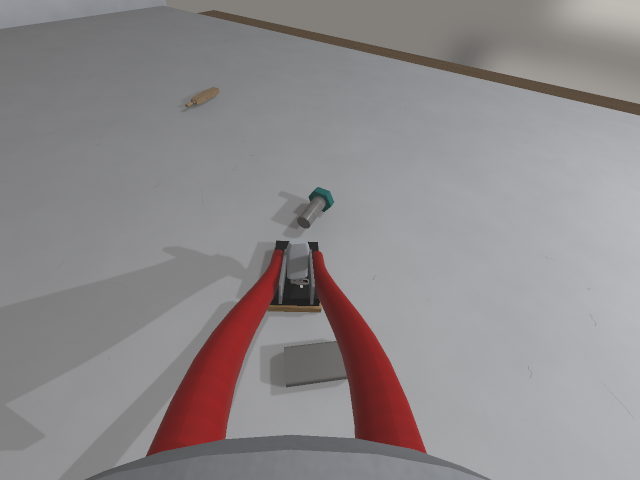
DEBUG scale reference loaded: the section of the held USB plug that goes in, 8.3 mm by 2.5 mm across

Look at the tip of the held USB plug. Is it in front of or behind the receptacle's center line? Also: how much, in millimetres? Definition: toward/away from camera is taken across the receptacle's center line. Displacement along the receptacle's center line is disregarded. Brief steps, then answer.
Tip at (296, 281), receptacle at (301, 281)
Gap along the axis ≈ 0.2 mm
Pushed straight in, it lands at (296, 281)
Its miss has a component of 0.7 px toward the viewer
Scale that way ≈ 1.26 px/mm
Offset = 0.7 / 1.26 = 0.6 mm
So: in front, 0.6 mm
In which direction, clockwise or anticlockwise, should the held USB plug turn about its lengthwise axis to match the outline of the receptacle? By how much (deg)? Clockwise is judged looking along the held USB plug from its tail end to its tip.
clockwise, 9°
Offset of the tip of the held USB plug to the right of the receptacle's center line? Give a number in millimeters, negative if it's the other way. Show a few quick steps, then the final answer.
Tip at (296, 281), receptacle at (301, 281)
Gap along the axis ≈ 0.2 mm
Pushed straight in, it lands at (296, 281)
Its miss has a component of 4.6 px to the left
Scale that way ≈ 1.52 px/mm
Offset = 4.6 / 1.52 = 3.0 mm
So: -3.0
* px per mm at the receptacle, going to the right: 1.5
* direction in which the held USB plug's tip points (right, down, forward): [-0.06, 0.72, 0.70]
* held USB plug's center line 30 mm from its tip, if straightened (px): (298, 251)
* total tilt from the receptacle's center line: 0°
